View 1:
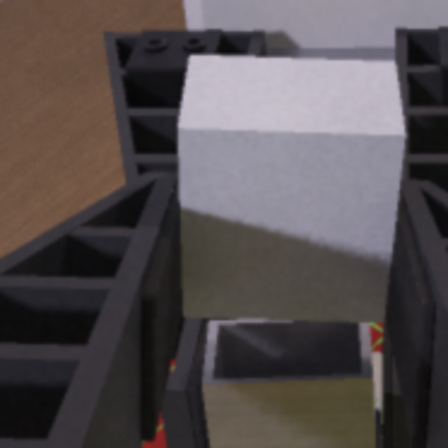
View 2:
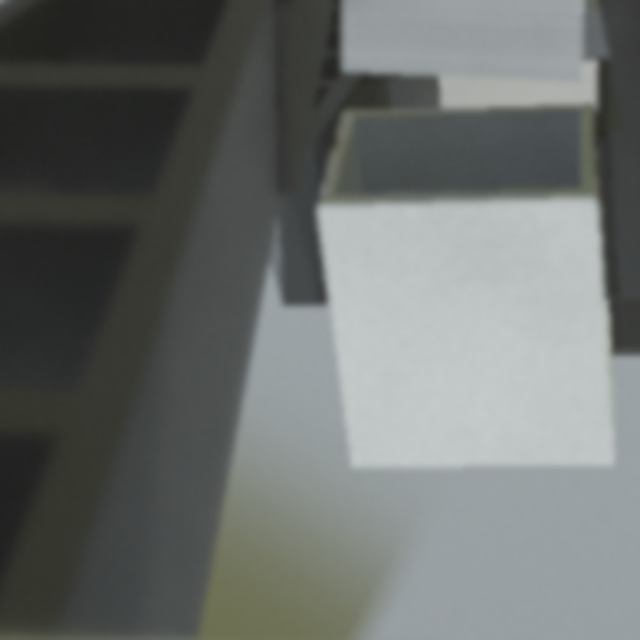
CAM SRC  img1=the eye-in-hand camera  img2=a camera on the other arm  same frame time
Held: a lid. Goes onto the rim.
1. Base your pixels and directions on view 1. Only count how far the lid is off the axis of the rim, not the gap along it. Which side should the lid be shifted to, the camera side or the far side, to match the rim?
The camera side, 3.3 mm.
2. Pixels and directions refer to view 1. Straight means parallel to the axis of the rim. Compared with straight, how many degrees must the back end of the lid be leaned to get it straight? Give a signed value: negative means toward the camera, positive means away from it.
+5.5°
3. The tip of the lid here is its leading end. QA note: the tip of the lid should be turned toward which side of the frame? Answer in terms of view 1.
Right
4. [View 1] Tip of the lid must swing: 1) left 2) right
2
